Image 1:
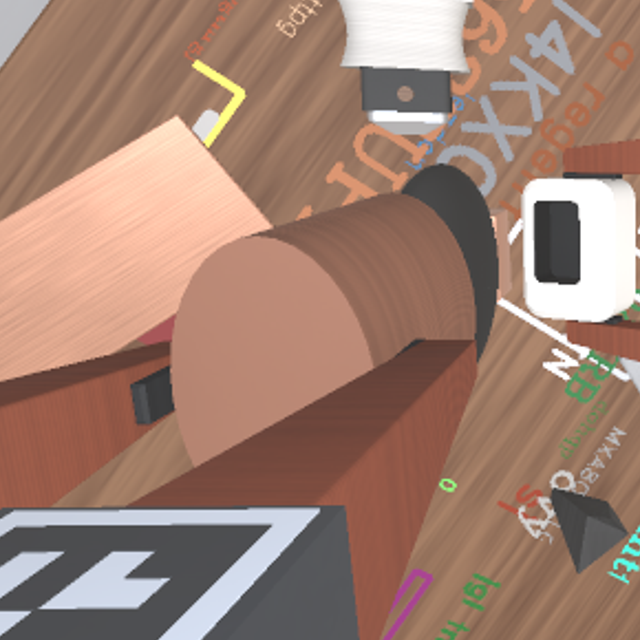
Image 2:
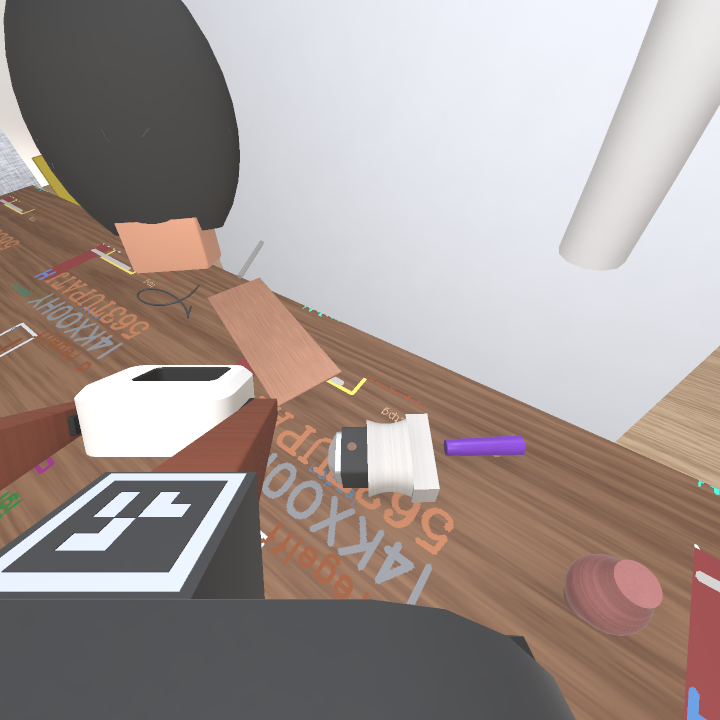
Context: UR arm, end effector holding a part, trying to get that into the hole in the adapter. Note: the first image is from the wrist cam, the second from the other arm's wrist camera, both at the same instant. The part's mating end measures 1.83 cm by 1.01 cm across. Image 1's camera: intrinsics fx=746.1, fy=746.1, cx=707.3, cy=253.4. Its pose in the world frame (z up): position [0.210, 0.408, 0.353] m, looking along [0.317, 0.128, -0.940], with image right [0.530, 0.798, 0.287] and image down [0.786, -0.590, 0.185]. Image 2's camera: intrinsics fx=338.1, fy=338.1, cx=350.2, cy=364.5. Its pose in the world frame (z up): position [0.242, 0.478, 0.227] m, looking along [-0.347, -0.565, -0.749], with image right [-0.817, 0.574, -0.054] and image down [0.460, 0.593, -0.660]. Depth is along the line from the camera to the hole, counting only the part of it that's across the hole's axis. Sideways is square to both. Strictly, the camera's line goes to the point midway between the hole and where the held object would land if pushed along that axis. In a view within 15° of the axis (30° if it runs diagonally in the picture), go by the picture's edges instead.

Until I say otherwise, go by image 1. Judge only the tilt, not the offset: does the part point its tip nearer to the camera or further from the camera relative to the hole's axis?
further

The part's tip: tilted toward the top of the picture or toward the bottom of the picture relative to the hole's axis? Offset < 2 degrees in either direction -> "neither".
up

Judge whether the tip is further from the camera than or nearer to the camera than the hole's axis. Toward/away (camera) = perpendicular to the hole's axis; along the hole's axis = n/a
further

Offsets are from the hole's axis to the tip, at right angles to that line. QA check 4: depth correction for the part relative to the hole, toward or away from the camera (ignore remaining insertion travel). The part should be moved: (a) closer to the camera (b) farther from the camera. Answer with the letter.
a

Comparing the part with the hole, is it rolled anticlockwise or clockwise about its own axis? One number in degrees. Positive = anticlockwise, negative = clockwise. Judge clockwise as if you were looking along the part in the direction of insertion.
0

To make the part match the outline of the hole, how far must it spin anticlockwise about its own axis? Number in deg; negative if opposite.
0
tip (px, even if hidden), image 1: [487, 249]
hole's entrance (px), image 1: [556, 242]
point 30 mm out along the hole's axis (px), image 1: [489, 258]
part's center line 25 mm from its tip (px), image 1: [451, 274]
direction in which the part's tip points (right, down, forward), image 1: [-0.02, -0.20, 0.98]
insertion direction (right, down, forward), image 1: [0.30, -0.13, 0.95]
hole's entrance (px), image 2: [184, 373]
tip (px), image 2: [180, 265]
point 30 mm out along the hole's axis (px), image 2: [168, 255]
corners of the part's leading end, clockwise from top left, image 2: [136, 273], [155, 262], [220, 257], [208, 268]
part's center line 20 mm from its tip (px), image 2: [149, 174]
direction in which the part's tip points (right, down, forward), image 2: [0.06, 0.84, 0.54]
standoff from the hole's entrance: 27.8 mm
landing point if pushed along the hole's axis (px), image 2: [193, 371]
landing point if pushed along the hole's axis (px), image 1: [549, 236]

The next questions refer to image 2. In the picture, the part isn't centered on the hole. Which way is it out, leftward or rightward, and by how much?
Rightward, 2.3 mm
